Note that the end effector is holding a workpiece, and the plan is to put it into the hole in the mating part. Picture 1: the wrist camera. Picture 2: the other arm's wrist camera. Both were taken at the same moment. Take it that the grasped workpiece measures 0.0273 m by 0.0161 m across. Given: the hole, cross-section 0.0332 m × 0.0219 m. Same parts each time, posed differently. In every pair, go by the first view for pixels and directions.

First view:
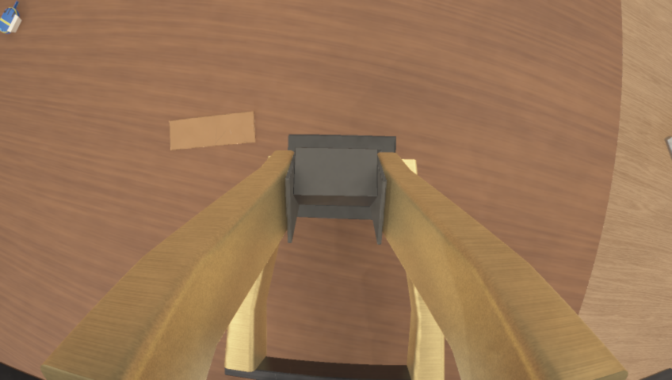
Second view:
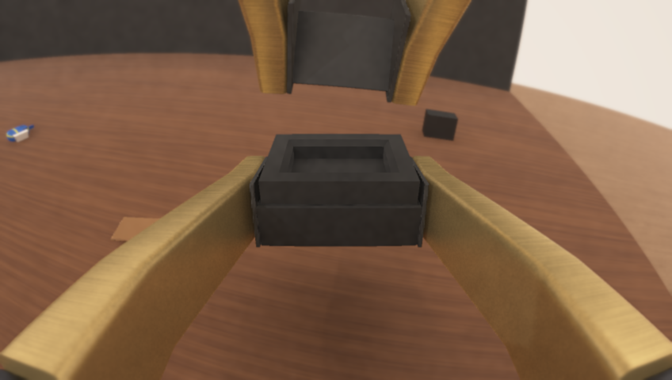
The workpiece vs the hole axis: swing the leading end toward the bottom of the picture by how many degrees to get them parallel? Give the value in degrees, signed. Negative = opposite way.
-14

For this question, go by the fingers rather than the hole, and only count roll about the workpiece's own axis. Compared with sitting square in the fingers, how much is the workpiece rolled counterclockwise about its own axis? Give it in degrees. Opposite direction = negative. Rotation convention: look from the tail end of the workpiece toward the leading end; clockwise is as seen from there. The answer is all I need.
0

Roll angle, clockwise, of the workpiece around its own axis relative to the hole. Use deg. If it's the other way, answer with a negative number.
-1

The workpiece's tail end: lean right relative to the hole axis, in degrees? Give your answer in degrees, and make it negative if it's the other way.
+5
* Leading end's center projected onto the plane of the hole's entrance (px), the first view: (339, 182)

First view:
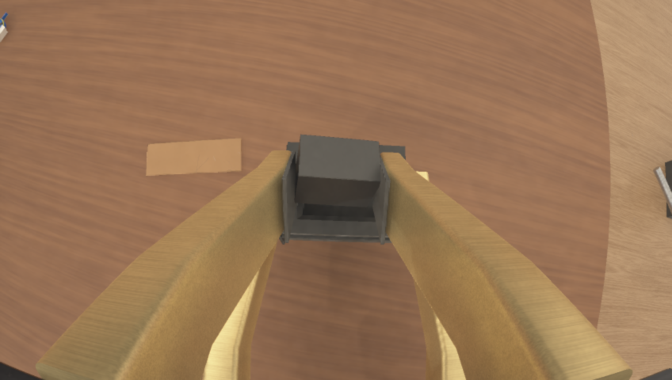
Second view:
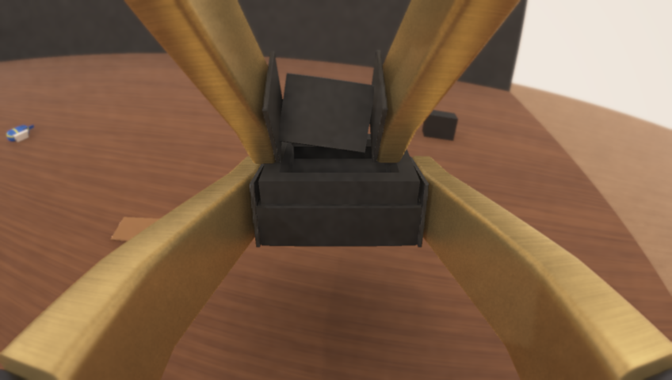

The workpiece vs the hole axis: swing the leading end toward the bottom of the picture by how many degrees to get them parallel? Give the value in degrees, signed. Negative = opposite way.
-15

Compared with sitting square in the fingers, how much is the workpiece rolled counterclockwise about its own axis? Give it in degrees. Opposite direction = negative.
+1

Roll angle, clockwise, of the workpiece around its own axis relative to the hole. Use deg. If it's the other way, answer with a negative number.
-1

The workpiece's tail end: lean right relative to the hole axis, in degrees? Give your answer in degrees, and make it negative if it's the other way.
+9
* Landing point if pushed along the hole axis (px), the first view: (330, 188)
